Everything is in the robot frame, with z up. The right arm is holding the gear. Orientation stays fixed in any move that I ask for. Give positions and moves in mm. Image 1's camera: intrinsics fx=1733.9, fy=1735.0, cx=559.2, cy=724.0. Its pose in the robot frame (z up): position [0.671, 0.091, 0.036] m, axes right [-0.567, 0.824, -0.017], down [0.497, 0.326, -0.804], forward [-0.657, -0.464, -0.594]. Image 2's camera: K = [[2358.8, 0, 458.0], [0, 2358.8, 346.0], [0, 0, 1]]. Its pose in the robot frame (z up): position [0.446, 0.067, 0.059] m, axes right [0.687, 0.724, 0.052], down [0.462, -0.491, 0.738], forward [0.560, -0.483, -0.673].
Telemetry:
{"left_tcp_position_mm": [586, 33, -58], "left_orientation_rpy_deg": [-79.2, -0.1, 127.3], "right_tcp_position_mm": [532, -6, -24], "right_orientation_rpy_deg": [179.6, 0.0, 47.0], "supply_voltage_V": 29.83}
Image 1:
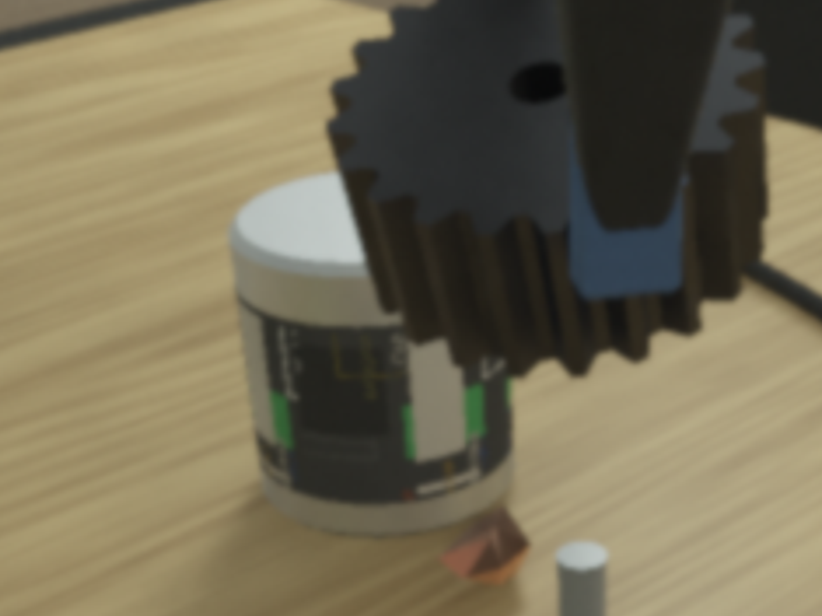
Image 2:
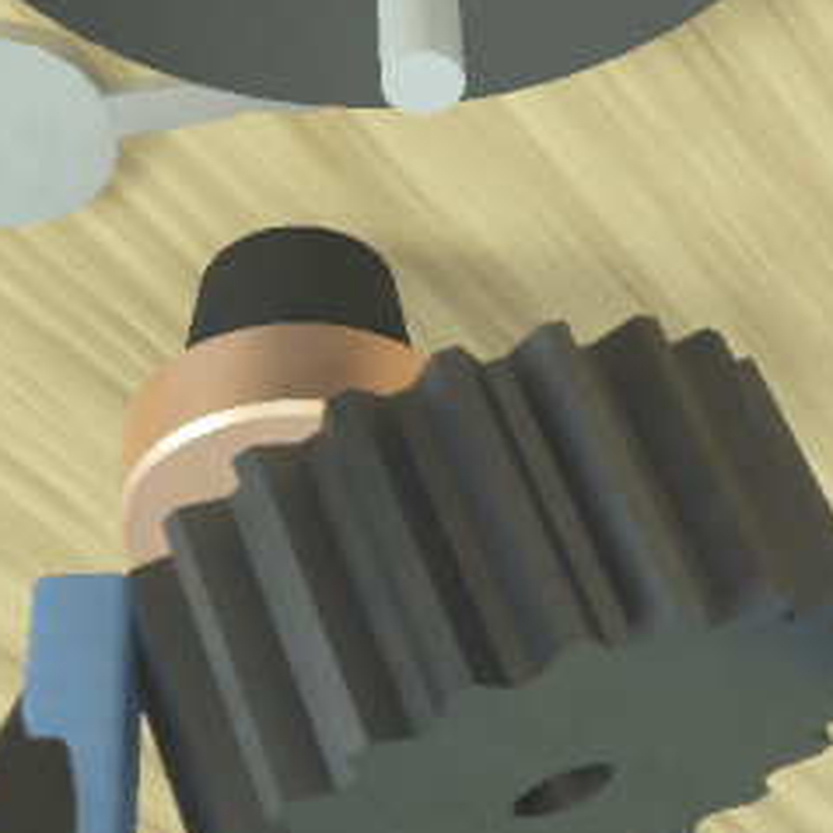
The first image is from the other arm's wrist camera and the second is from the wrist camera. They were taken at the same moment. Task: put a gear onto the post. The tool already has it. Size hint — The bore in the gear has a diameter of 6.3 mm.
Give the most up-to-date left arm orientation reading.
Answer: [-79.2, -0.1, 127.3]
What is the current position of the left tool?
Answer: [586, 33, -58]
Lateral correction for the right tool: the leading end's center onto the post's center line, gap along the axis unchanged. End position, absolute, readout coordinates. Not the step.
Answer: [531, -5, -24]
